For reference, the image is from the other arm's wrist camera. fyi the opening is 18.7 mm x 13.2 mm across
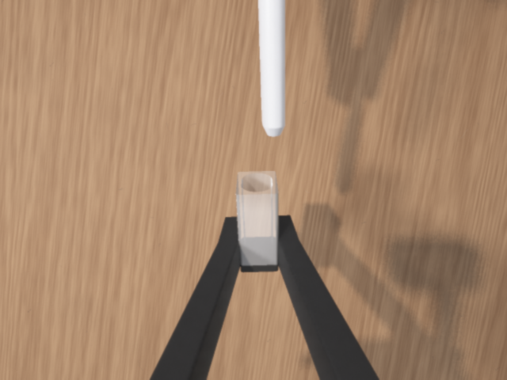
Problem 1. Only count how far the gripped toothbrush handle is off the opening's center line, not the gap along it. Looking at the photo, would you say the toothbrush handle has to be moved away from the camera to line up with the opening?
Yes
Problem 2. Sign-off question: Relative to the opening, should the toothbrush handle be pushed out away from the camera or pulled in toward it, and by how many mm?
Out away from the camera, 5.4 mm
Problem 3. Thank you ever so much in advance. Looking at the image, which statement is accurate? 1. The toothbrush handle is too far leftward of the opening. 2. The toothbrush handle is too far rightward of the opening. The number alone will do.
2
